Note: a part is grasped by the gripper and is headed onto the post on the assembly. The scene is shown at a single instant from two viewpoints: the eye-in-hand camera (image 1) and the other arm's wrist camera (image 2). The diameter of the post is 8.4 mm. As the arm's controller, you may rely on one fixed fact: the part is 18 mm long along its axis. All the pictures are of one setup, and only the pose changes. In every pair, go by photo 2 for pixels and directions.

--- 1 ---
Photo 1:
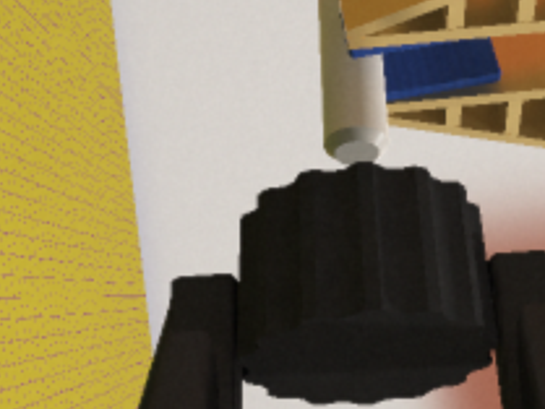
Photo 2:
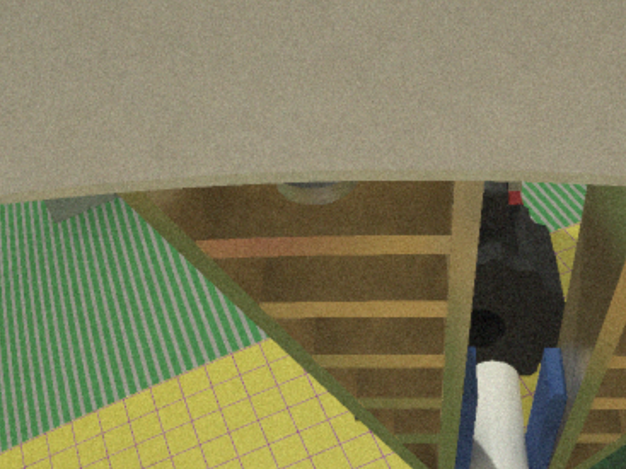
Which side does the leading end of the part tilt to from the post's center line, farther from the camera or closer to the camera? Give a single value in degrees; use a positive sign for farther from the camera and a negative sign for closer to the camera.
0

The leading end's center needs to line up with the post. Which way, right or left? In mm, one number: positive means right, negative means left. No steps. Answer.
1

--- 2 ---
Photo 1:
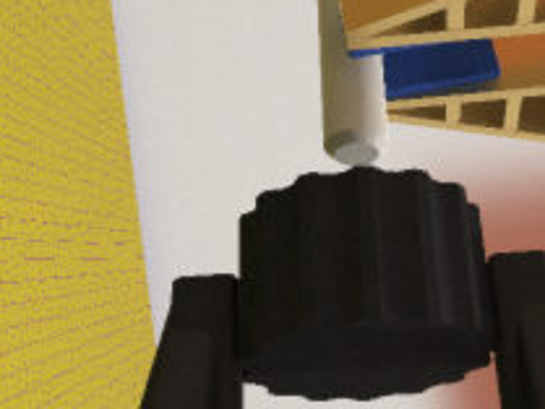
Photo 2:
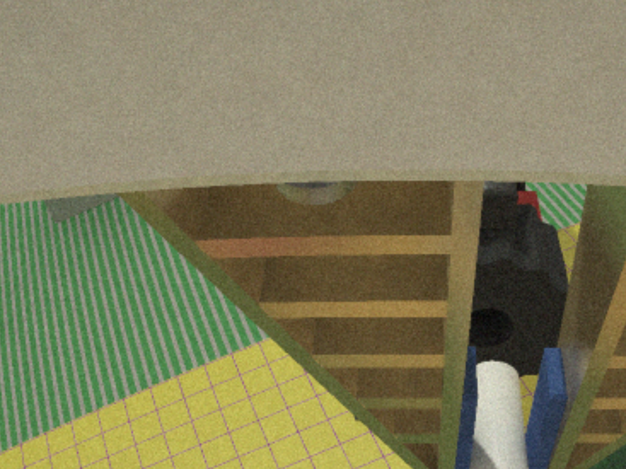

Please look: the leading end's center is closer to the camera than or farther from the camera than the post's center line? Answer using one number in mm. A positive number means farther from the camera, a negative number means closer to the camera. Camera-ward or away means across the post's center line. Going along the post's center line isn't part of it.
0

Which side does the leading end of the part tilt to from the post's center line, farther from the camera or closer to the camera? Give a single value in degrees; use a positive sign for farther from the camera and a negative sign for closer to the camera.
0

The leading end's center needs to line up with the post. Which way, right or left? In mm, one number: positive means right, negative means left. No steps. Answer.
0
